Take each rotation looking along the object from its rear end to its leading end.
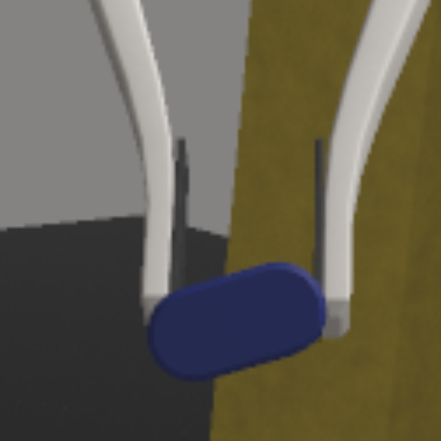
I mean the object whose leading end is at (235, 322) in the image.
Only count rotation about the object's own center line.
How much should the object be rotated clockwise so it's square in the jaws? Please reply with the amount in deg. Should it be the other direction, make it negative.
-17
